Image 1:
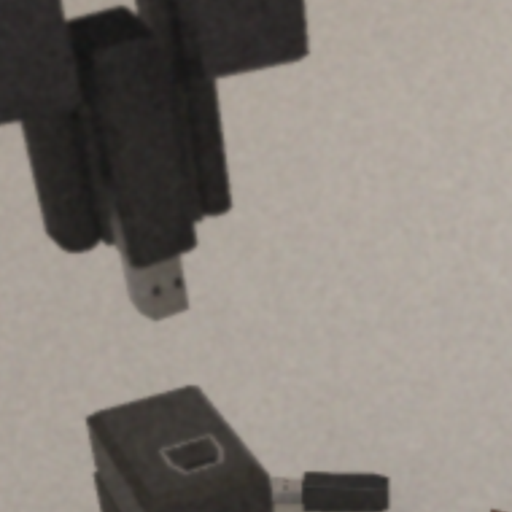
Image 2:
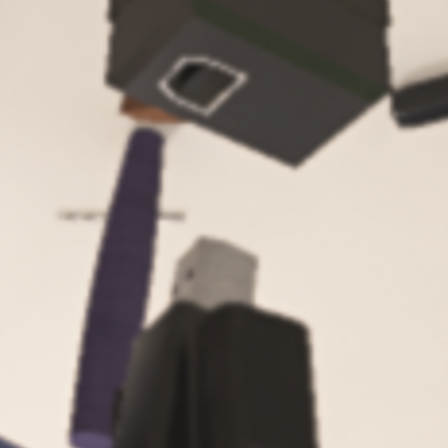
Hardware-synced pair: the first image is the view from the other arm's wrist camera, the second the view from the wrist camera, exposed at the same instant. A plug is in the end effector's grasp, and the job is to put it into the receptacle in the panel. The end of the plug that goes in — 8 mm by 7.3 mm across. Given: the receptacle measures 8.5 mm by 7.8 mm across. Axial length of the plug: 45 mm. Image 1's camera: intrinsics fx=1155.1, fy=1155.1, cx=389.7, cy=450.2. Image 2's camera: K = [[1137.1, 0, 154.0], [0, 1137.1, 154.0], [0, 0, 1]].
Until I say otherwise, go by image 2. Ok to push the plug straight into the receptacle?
No. Swing the plug's rear end 5 deg right and 9 deg to the far side, pivoting on its leading end. Turn it 3 deg clockwise, as seen from its rear end. Shift the plug 2.6 mm left. Then guide it straight in.
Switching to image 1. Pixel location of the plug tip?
(162, 304)
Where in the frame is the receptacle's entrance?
(194, 455)
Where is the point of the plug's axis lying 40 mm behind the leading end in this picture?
(115, 60)
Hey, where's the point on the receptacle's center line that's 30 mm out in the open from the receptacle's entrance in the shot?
(172, 293)
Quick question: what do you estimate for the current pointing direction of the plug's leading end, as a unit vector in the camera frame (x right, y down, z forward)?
[0.01, 0.70, 0.71]
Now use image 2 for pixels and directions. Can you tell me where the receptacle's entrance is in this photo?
(199, 83)
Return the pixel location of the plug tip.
(214, 260)
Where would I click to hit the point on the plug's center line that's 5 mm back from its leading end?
(210, 292)
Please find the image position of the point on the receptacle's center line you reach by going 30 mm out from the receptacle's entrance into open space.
(192, 276)
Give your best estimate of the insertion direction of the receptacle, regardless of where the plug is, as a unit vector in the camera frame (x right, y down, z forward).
[0.05, -0.79, 0.61]
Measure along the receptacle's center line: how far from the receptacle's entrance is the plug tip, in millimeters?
27.4 mm
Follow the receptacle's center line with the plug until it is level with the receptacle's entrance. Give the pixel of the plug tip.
(218, 86)
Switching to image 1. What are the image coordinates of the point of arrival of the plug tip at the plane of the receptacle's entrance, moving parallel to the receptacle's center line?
(183, 449)
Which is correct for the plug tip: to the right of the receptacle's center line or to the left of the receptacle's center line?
left
